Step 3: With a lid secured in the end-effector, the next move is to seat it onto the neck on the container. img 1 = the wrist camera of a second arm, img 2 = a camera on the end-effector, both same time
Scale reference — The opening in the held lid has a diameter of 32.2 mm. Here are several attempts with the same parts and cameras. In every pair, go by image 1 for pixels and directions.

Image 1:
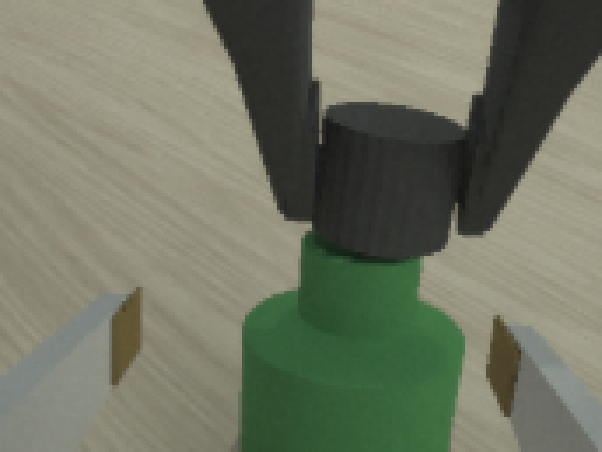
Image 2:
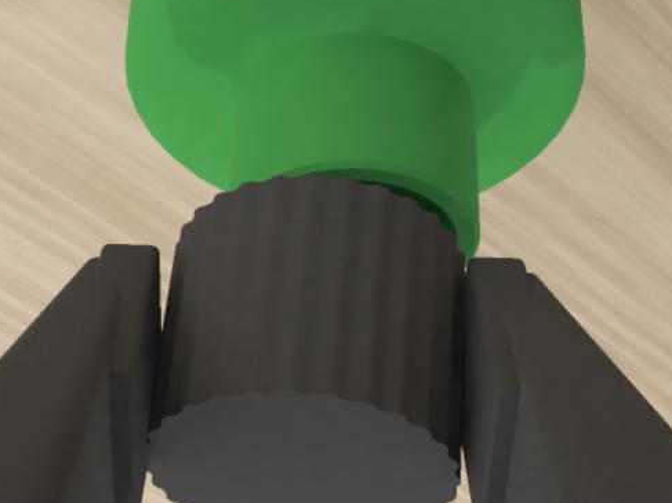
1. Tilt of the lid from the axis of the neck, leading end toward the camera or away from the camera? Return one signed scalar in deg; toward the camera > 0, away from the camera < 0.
-3
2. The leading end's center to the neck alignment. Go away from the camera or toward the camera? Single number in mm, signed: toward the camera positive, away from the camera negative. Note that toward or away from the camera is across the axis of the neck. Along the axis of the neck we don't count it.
0.8

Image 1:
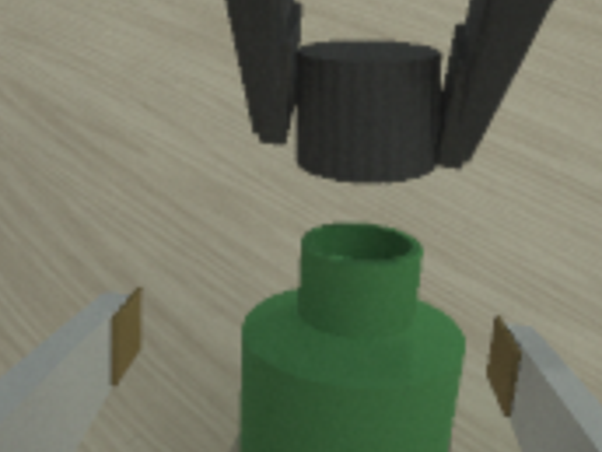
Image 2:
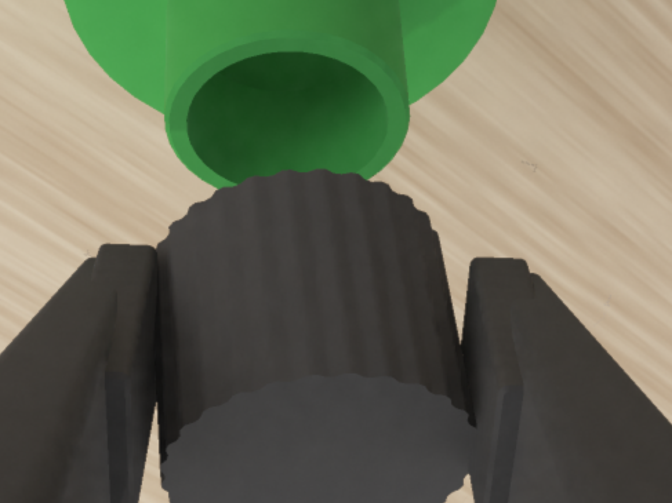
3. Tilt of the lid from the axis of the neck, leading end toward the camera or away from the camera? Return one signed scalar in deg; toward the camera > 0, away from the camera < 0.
-3
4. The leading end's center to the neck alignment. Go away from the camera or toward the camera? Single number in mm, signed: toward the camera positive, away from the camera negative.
4.5

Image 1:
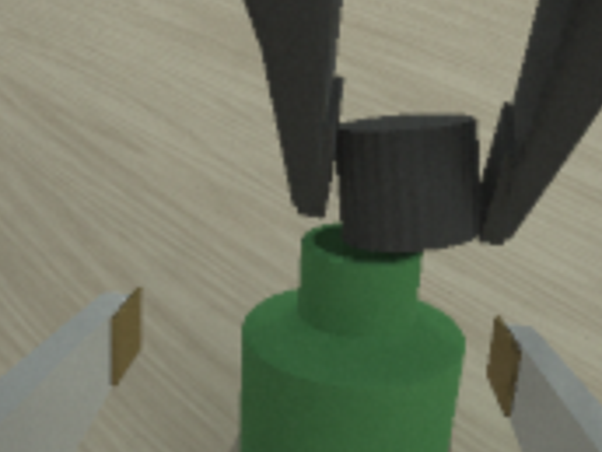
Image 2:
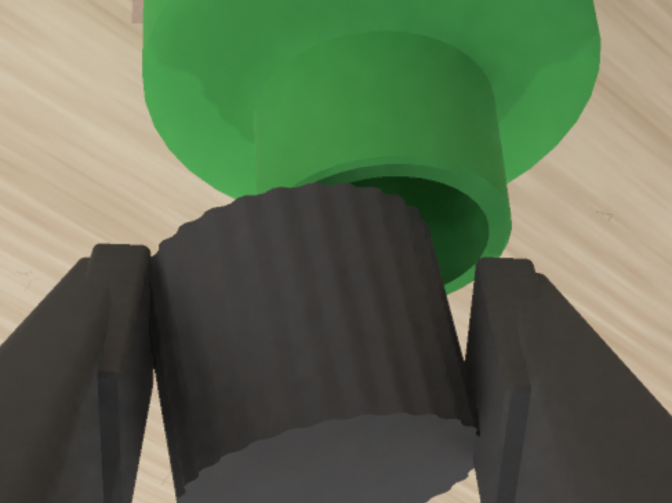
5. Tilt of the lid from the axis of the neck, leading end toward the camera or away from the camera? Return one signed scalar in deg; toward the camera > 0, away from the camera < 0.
5

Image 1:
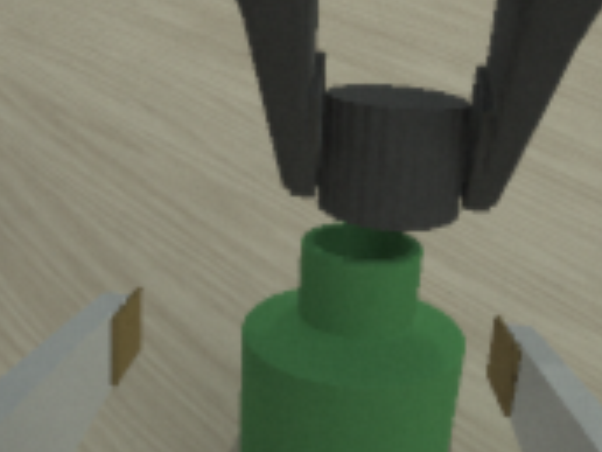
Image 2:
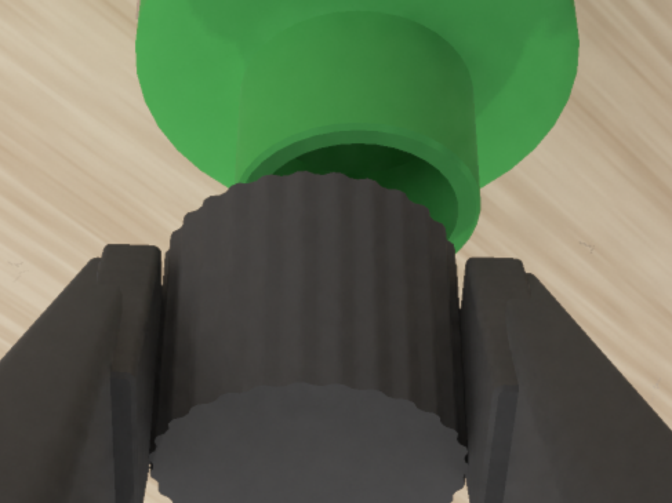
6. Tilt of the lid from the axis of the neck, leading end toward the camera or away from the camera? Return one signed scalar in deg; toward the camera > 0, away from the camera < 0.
0

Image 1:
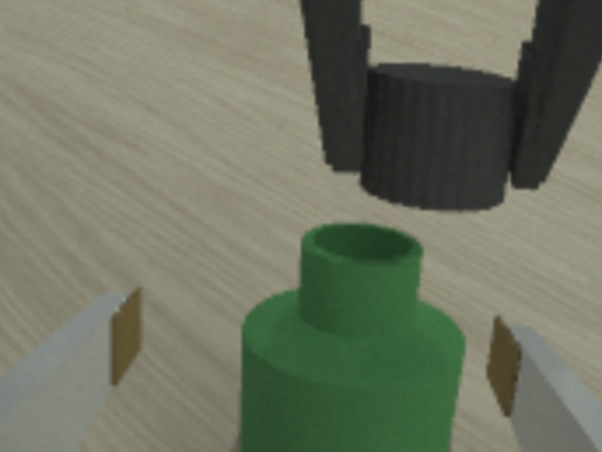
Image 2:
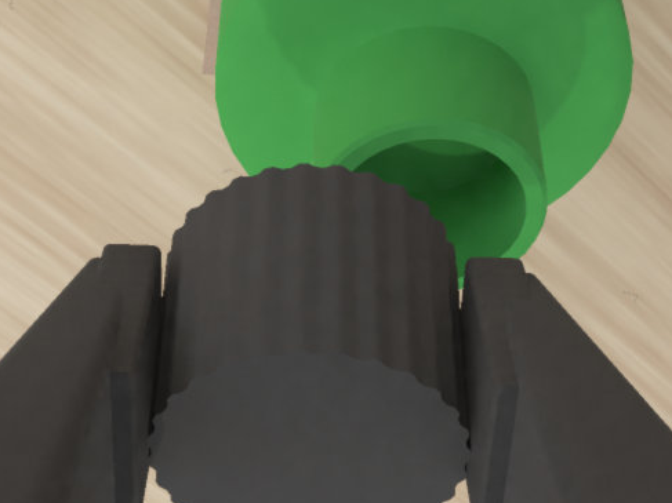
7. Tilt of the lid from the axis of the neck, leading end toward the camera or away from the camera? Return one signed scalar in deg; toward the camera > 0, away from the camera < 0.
0
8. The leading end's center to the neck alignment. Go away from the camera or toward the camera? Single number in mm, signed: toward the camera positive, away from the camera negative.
-3.4

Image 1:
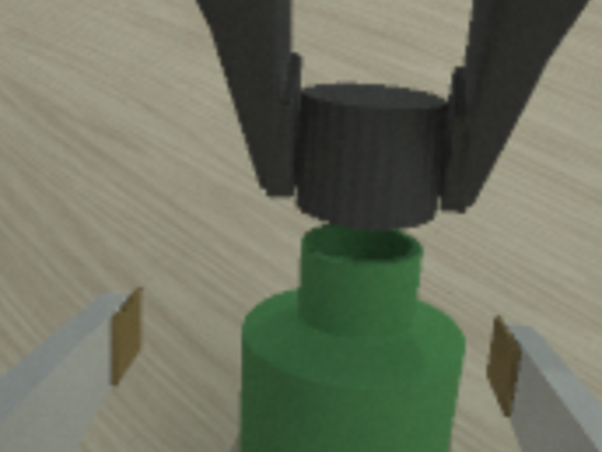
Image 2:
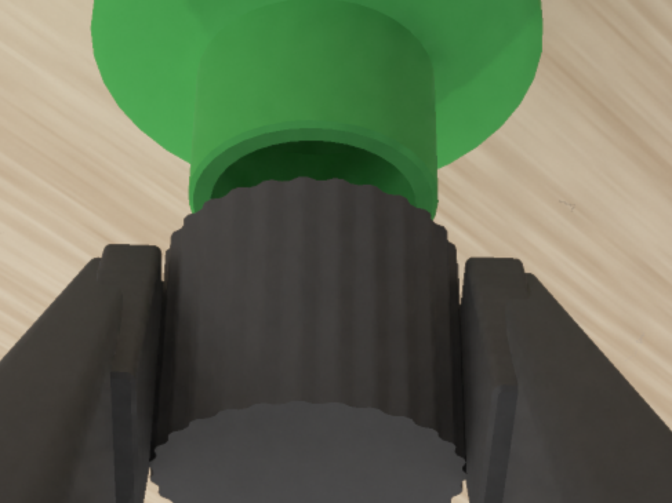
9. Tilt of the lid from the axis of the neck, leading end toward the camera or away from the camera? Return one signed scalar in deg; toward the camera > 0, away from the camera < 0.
0
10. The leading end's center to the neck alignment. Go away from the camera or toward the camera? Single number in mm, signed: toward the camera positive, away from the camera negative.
0.3
